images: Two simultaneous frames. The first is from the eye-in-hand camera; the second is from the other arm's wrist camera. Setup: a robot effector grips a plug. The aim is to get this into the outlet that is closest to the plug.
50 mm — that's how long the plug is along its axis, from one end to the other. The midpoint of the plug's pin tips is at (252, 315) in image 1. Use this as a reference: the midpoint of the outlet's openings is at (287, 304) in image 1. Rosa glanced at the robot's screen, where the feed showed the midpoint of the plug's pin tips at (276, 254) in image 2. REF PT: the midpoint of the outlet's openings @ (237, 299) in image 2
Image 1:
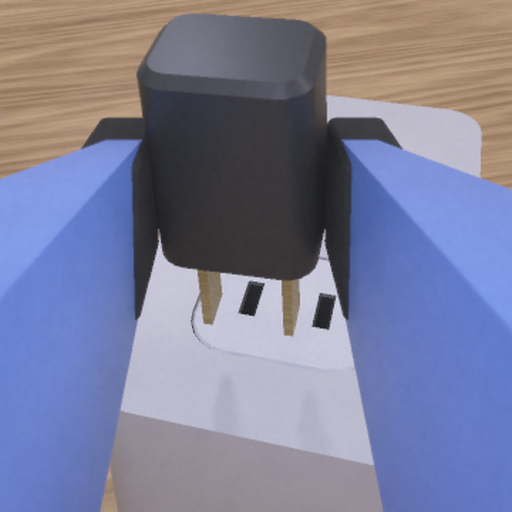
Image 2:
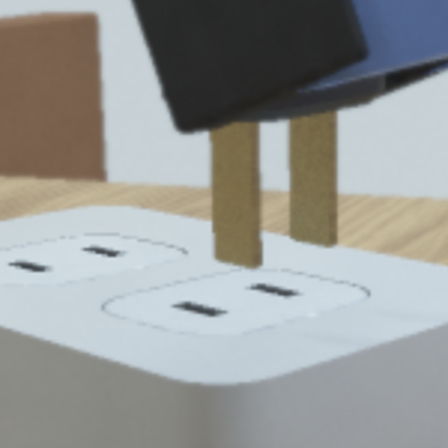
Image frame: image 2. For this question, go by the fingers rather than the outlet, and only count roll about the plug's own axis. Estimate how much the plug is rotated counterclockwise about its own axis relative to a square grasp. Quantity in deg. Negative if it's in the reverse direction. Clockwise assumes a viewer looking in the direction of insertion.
-13
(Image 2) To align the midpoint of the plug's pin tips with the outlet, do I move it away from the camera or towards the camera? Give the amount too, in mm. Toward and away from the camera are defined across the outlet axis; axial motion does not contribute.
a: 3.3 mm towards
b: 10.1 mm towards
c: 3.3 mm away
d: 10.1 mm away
d
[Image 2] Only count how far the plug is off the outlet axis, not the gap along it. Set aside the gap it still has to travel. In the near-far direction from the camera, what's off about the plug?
It's too near the camera.
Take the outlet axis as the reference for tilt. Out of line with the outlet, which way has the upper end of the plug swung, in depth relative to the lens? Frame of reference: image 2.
Toward the lens
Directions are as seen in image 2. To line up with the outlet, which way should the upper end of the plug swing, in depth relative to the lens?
Away from the lens
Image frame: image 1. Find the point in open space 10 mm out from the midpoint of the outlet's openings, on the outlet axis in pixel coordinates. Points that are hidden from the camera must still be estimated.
(287, 261)
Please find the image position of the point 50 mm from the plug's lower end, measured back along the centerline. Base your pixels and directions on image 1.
(232, 45)
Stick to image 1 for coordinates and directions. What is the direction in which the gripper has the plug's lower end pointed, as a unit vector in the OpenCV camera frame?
[0.06, 0.84, 0.53]
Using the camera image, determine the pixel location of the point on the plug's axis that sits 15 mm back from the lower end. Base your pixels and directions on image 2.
(274, 124)
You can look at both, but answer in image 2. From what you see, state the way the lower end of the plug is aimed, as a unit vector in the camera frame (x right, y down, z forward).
[0.01, 0.95, 0.31]
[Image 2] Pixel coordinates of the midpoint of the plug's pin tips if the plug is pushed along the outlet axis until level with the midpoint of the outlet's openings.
(278, 319)
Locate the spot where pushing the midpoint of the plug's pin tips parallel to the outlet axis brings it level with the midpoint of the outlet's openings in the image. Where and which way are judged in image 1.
(253, 349)
